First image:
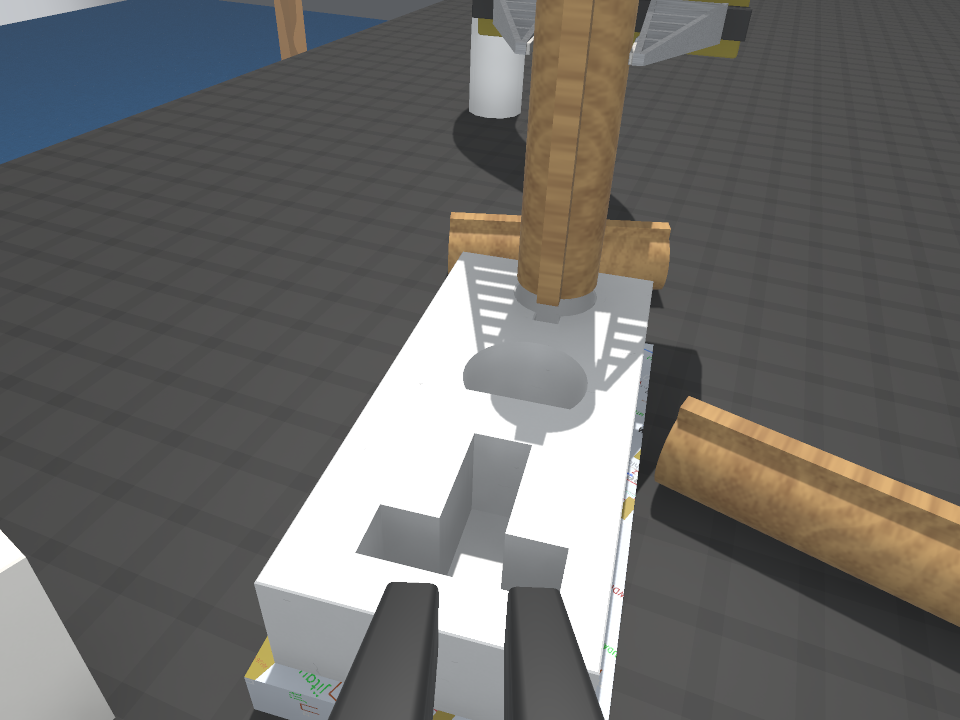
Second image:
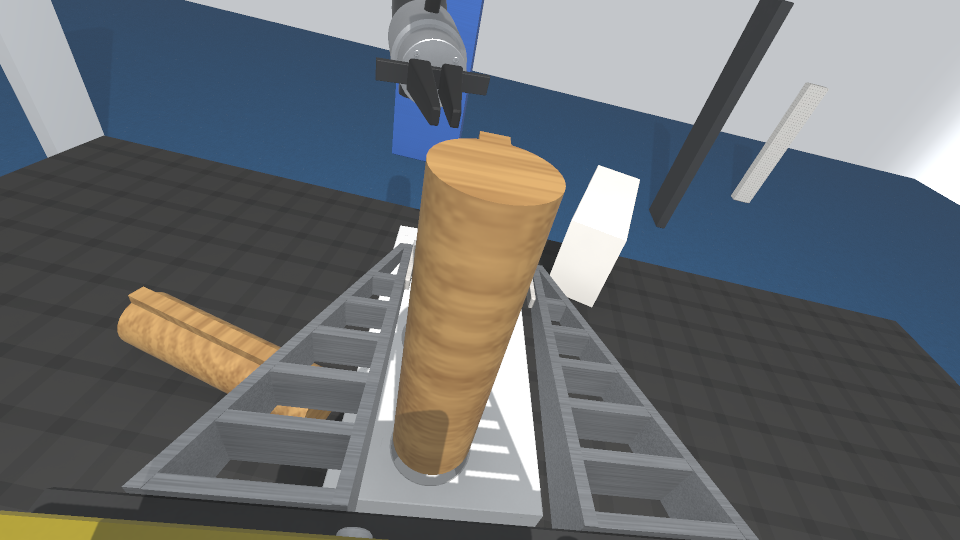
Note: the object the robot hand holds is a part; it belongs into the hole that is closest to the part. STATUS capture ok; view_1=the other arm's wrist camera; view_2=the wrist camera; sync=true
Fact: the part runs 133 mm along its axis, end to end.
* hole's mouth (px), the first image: (555, 293)
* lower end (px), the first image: (557, 278)
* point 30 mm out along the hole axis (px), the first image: (561, 233)
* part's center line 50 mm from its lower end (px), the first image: (568, 170)
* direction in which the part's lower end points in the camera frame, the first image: [-0.03, 0.81, 0.59]
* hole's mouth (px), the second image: (430, 443)
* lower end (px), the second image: (432, 434)
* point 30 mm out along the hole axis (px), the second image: (439, 408)
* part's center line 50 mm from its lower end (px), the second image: (449, 367)
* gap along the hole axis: 8 mm
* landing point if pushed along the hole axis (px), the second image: (430, 443)
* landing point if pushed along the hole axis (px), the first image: (555, 293)
